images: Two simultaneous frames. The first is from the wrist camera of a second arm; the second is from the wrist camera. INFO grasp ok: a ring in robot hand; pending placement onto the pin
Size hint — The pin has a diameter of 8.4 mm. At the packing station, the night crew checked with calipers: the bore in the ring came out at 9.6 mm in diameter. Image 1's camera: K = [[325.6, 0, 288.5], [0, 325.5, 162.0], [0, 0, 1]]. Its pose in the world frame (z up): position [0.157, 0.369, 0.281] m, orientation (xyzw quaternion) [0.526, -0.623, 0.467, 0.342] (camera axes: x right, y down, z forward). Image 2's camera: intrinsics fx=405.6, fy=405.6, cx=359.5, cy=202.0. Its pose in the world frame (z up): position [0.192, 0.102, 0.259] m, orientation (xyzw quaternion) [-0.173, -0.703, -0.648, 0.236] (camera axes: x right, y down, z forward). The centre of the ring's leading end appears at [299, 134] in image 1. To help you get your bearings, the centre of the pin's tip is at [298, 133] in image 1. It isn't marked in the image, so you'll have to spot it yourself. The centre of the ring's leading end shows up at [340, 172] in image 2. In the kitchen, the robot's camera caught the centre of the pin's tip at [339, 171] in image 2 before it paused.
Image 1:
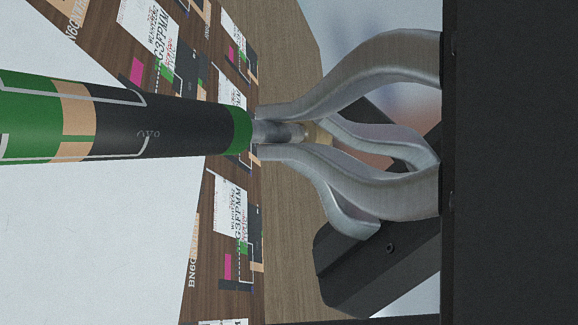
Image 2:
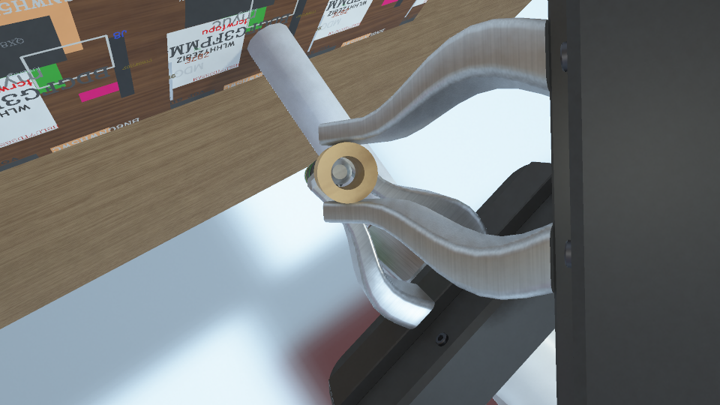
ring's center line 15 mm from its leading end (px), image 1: [314, 134]
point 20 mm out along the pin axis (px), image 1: [317, 134]
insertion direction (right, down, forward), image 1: [-0.50, 0.05, -0.86]
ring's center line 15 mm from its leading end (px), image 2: [347, 172]
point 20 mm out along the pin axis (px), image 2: [348, 170]
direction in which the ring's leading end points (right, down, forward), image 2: [-0.17, -0.09, 0.98]
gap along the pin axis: 0.0005 m
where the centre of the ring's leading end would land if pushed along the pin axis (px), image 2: [340, 172]
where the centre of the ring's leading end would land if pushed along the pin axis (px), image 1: [298, 133]
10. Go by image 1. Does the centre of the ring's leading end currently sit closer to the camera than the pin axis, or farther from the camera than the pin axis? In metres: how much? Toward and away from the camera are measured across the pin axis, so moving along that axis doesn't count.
closer, 0.0002 m
